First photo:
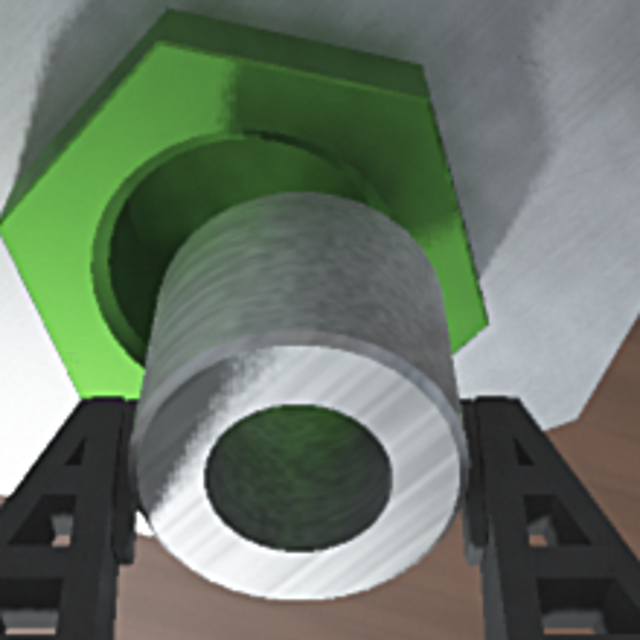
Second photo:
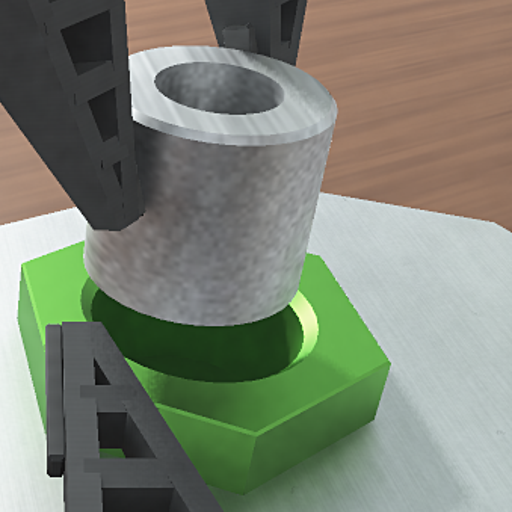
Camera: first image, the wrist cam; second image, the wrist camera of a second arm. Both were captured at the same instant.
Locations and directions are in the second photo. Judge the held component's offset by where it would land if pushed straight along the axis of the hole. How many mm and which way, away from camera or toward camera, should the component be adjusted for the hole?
6 mm away from the camera.

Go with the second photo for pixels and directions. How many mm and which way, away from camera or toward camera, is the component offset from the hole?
6 mm toward the camera.

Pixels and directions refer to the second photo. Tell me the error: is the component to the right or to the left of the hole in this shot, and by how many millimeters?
To the left, 2 millimeters

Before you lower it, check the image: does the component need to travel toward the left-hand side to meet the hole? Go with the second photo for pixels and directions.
No
